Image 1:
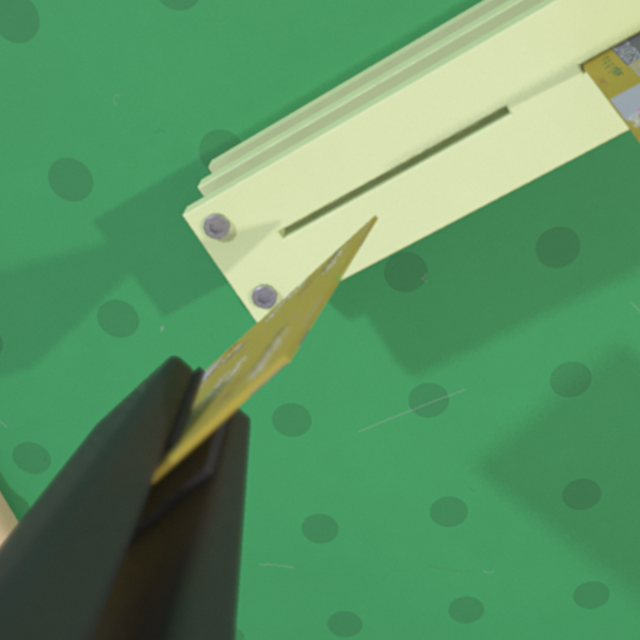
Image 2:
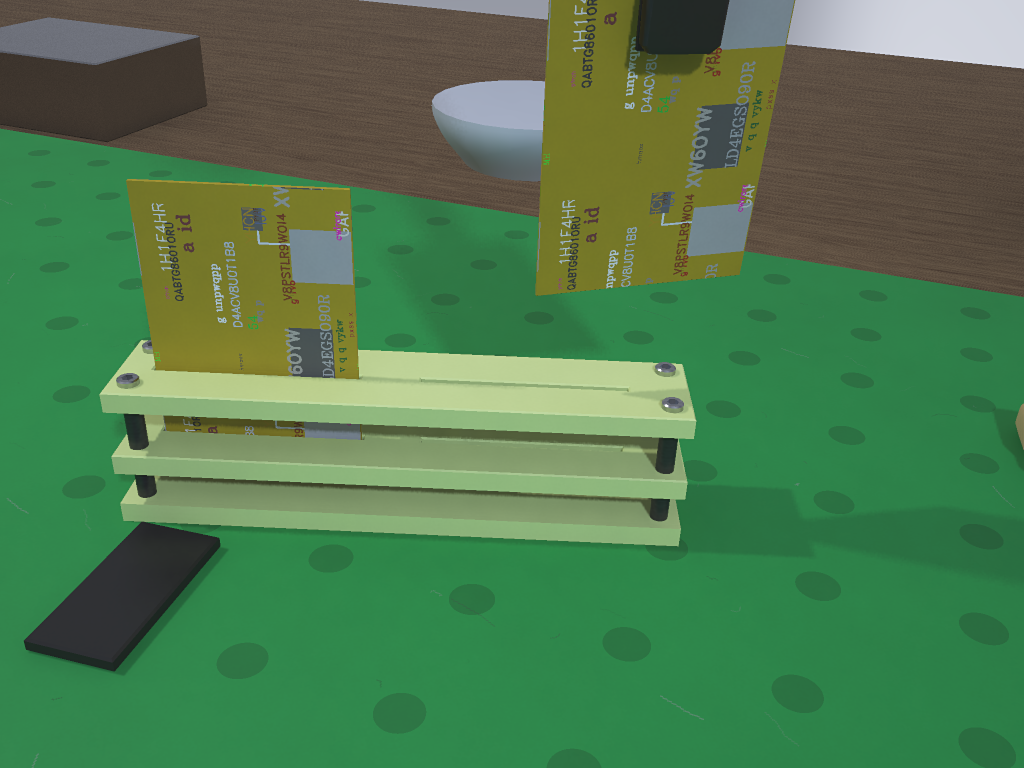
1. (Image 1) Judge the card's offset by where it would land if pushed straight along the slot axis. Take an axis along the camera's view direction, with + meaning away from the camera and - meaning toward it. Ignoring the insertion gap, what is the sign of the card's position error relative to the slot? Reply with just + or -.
+
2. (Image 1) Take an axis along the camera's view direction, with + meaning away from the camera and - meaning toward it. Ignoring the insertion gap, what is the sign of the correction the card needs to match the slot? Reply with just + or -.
-
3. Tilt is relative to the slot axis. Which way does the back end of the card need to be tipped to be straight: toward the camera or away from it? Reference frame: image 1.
The back end needs to be tipped away from the camera.
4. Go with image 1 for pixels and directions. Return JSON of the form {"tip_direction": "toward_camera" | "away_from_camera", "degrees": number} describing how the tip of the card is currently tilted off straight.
{"tip_direction": "away_from_camera", "degrees": 9.2}
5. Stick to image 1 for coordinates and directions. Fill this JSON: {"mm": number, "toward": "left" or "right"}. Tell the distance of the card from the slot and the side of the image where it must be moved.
{"mm": 19, "toward": "right"}
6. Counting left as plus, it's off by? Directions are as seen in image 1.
19 mm
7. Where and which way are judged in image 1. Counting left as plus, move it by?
-19 mm
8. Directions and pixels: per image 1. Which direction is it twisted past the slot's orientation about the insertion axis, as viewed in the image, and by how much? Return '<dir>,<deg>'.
counterclockwise,13.8
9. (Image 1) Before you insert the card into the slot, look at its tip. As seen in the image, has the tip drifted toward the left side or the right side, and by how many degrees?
The right side, 6.9 degrees
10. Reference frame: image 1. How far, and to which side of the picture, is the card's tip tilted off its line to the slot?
6.9° to the right
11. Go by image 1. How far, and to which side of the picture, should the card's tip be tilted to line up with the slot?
6.9° to the left
